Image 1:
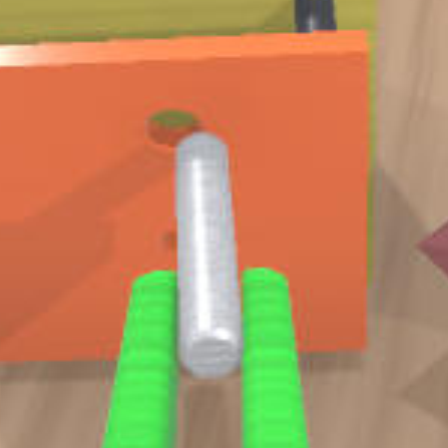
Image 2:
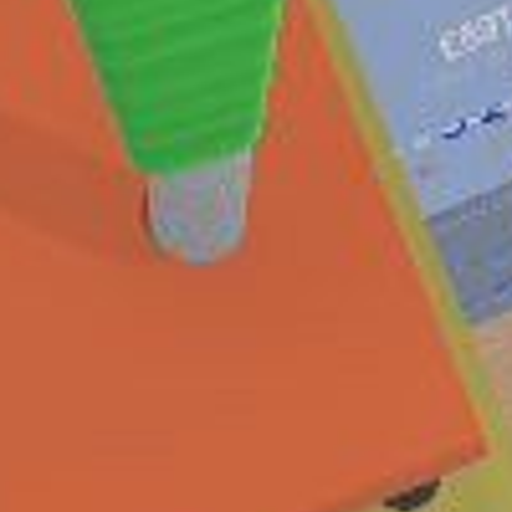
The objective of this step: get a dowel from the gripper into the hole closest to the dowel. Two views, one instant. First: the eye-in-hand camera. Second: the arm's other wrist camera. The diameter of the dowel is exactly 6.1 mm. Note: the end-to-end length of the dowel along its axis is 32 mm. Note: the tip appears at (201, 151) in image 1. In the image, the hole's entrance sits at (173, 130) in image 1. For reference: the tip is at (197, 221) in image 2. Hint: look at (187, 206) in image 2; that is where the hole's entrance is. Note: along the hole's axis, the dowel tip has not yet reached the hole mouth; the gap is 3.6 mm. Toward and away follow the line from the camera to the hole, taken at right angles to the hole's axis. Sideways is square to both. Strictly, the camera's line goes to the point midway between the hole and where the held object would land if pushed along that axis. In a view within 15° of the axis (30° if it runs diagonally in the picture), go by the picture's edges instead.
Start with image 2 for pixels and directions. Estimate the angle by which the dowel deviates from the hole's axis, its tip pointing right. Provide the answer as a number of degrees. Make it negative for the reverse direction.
-14
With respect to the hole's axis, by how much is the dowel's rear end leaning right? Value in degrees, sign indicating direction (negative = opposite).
14
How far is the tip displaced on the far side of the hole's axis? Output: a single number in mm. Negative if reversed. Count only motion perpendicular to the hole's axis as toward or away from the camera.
-3.5
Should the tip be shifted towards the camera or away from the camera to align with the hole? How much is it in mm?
away, 3.5 mm
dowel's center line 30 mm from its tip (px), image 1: (211, 345)
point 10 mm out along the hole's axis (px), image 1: (170, 200)
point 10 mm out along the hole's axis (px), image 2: (148, 128)
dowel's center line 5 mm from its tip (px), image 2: (198, 180)
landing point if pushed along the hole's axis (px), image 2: (210, 247)
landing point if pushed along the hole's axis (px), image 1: (201, 127)
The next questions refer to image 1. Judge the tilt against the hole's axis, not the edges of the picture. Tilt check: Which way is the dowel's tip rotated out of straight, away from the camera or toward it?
The tip is rotated 15° away from the camera.
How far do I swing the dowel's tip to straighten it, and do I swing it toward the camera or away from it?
15°, toward the camera
